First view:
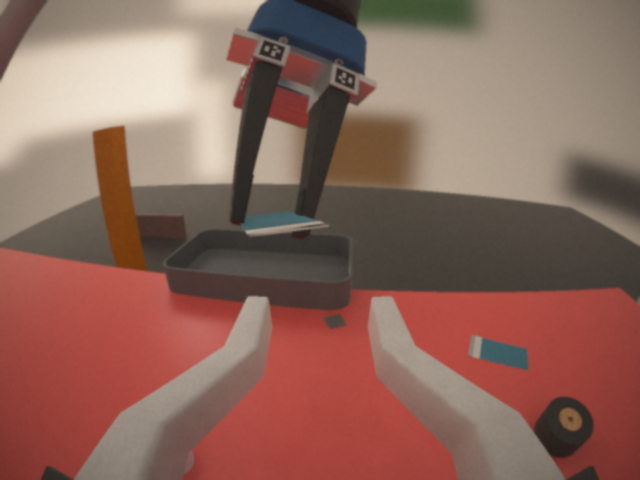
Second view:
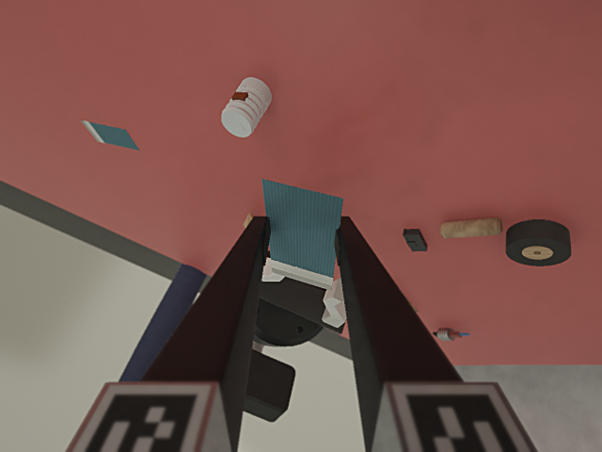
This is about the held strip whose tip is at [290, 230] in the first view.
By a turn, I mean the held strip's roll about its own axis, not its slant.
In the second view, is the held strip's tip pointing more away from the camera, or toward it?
Away
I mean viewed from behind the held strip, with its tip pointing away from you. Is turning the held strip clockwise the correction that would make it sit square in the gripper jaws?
No
